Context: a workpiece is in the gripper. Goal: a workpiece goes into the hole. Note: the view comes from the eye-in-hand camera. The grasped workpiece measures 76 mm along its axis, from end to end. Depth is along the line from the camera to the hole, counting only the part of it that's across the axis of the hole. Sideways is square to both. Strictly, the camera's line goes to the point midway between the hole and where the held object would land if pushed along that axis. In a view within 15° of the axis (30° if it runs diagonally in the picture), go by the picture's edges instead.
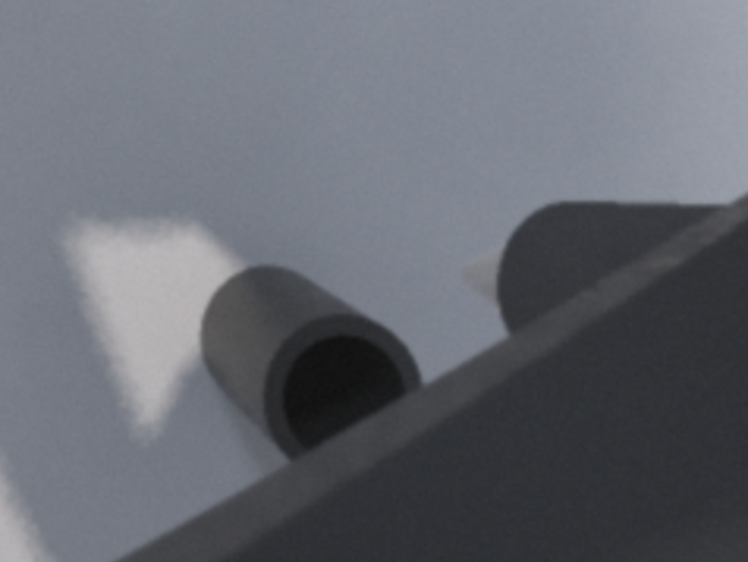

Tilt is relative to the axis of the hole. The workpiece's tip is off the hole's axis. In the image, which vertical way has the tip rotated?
Down

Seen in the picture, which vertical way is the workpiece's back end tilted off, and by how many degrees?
Up, 6°

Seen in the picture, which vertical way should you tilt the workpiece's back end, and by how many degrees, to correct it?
Down, 6°

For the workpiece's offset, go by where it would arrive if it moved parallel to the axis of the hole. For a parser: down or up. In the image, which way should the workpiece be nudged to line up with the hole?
down

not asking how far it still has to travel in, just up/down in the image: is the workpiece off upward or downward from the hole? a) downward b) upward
b

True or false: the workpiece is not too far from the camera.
False

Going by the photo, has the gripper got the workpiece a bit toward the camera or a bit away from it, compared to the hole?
A bit away from the camera, 2.2 mm.

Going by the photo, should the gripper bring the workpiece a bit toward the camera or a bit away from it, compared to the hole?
A bit toward the camera, 2.2 mm.
